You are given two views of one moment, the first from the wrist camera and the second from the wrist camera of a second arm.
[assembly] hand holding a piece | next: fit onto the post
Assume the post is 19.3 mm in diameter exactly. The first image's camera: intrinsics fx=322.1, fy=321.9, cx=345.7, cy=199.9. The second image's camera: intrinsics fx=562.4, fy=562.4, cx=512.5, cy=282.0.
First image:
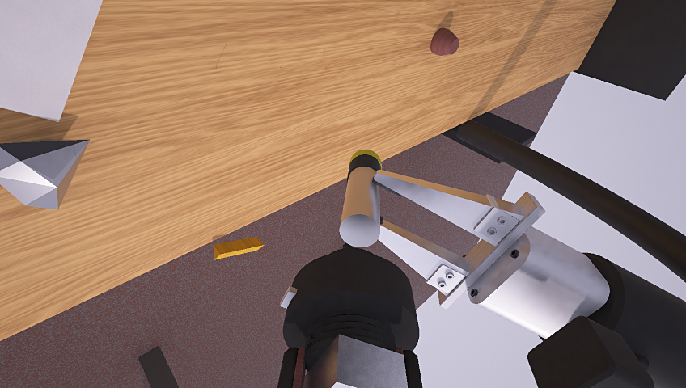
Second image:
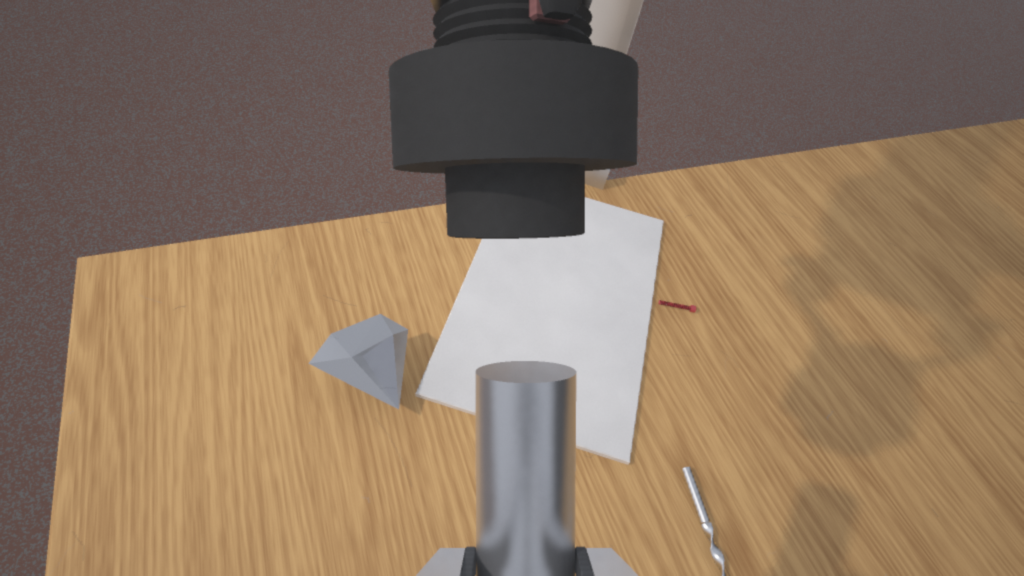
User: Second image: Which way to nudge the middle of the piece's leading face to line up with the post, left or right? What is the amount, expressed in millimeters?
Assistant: 2 mm right
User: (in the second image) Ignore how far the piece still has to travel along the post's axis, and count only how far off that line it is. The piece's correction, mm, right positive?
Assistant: 2 mm
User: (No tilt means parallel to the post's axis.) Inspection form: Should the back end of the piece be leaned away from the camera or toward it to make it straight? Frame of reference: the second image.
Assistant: The back end should be leaned 4° away from the camera.
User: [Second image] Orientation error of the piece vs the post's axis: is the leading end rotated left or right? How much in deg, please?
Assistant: 1 degree right
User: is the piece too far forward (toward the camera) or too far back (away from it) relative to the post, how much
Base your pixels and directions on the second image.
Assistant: too far back, 1 mm
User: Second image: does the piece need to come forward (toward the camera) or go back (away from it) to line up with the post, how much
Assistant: forward, 1 mm
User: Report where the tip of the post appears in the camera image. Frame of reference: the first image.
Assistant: (359, 231)
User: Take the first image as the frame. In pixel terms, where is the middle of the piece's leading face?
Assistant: (351, 271)
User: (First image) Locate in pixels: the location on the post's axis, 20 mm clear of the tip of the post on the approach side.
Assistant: (357, 259)
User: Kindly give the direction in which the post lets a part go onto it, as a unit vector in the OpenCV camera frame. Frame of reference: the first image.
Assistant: [0.09, -0.51, 0.86]
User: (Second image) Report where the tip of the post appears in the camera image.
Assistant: (525, 371)
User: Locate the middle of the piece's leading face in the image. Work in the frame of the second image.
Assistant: (515, 234)
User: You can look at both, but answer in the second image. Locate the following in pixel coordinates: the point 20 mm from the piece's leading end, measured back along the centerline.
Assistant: (514, 126)
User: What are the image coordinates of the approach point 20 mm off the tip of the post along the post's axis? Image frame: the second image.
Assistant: (525, 266)
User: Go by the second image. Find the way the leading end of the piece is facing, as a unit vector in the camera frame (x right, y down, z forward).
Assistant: [0.02, 0.99, 0.14]
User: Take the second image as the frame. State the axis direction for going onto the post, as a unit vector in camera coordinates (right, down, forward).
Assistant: [0.00, 1.00, 0.06]
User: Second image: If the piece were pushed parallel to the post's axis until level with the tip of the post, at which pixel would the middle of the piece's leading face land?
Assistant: (515, 369)
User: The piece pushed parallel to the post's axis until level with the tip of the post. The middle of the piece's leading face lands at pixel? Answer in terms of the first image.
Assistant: (355, 233)
